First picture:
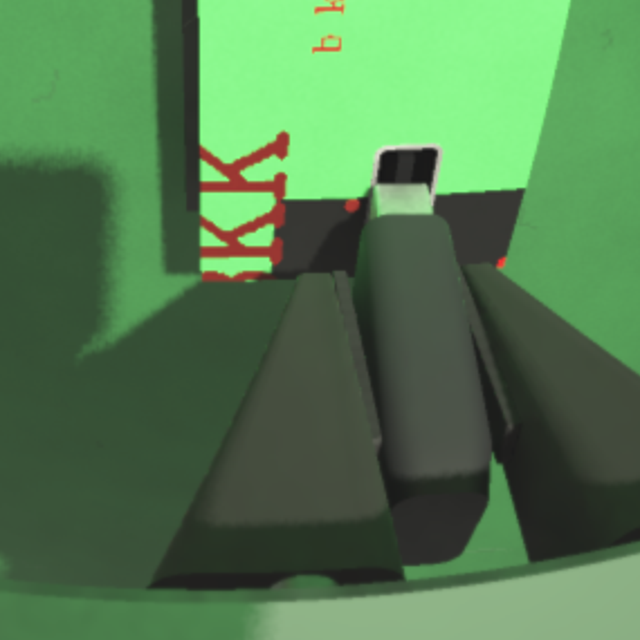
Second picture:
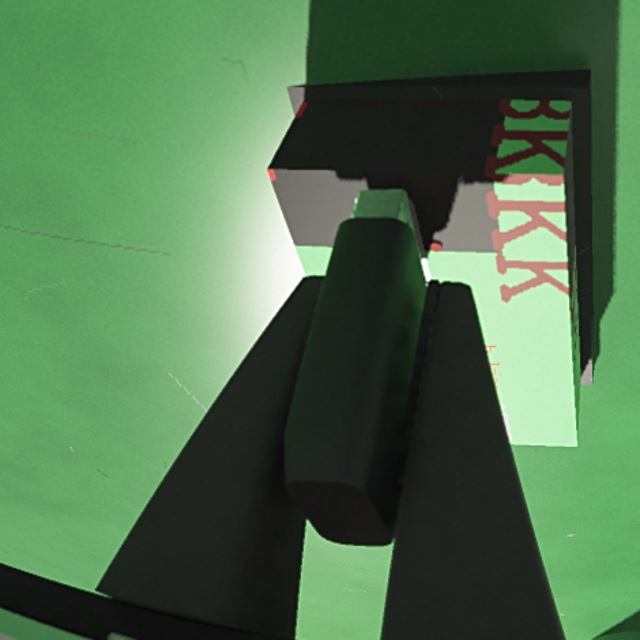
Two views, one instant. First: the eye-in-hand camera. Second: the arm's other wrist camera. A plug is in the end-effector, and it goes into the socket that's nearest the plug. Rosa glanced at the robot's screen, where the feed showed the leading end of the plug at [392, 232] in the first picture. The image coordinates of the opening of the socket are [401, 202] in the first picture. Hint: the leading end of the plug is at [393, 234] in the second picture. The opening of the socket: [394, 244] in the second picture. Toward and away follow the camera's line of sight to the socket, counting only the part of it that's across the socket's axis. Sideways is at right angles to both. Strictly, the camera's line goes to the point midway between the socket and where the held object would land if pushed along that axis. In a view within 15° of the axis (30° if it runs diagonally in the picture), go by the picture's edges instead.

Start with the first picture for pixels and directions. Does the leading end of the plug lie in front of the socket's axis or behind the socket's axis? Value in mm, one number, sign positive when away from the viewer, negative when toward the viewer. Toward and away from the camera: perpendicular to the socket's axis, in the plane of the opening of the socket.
4

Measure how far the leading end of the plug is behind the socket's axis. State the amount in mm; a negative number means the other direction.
4

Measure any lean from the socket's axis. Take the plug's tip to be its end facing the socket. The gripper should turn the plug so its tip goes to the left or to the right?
So the tip goes to the left.

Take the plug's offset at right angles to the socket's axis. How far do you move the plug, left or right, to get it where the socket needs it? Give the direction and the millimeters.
2 mm right

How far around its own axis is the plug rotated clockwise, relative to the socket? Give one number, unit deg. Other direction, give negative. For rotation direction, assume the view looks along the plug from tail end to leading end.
0
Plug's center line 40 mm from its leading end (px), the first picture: [424, 486]
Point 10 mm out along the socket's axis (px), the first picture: [414, 254]
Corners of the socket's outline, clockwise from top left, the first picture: [380, 149], [439, 147], [419, 249], [365, 251]
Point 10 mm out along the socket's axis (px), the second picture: [380, 293]
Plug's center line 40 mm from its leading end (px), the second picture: [347, 473]
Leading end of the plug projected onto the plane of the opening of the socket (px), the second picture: [395, 226]
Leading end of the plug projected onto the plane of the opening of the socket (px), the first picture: [390, 223]
